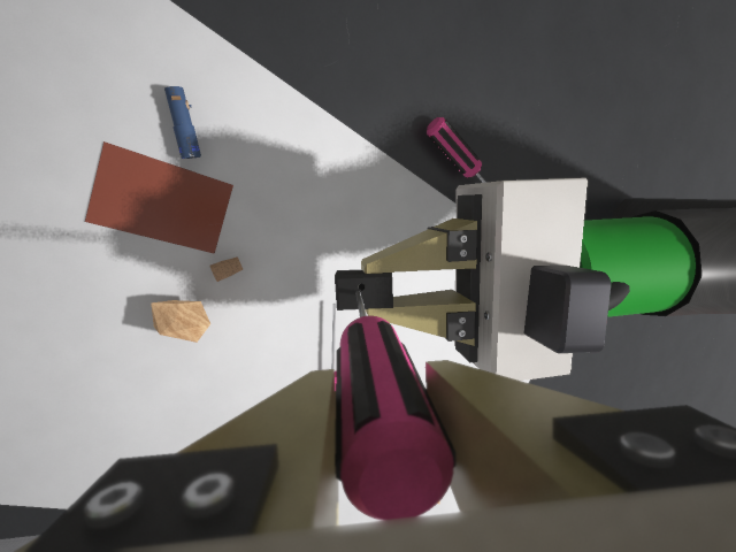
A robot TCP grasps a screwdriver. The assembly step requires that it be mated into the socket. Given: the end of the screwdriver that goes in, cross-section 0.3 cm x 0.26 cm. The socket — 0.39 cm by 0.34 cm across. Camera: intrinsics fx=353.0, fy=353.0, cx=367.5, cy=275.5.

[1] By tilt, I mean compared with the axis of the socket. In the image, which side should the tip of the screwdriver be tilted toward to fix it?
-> Right
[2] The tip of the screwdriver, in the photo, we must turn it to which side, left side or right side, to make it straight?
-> right
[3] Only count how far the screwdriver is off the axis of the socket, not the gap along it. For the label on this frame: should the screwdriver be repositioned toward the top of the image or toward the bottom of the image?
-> Top
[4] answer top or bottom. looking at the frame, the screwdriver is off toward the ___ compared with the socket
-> bottom
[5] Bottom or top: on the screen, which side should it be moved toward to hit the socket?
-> top
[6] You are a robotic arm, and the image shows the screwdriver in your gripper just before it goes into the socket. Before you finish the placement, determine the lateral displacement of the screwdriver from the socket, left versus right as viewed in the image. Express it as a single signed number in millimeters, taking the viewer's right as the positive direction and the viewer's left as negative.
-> -2 mm
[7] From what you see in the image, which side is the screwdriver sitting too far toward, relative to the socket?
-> The left
